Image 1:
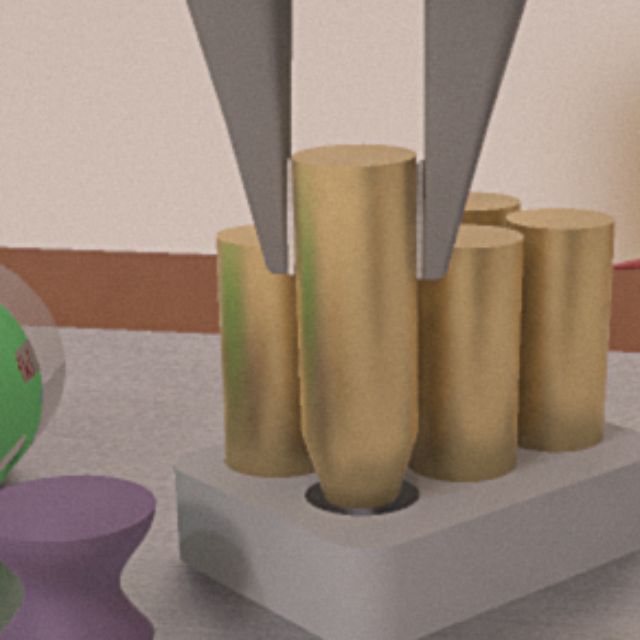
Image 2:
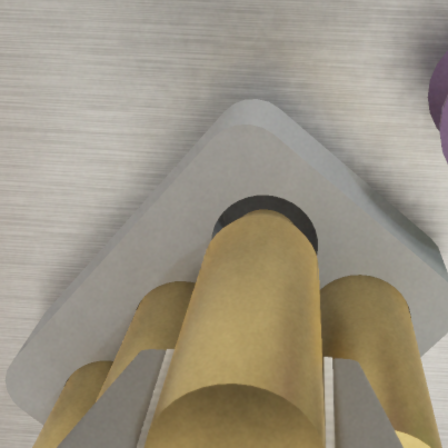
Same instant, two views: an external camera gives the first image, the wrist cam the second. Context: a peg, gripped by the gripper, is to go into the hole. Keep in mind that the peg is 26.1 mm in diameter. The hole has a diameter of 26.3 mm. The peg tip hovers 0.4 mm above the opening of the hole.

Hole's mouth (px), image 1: (362, 494)
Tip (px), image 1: (361, 494)
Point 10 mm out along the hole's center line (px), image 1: (362, 452)
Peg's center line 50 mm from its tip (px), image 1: (356, 279)
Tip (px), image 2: (264, 241)
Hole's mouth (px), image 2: (264, 244)
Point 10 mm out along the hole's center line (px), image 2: (261, 263)
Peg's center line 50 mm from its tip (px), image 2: (248, 358)
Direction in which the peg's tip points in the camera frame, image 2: [0.04, -0.24, 0.97]
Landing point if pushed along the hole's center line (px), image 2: (264, 241)
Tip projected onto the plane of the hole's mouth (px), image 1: (361, 495)
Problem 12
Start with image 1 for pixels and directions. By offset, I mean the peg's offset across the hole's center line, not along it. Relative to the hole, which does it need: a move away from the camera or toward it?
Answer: away
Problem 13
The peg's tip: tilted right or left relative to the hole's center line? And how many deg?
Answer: Right, 1°
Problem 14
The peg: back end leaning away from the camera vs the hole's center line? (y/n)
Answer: No
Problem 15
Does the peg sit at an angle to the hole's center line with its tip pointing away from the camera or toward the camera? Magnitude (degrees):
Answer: Away, 2°
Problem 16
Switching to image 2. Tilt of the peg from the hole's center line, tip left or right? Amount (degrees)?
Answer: 0°
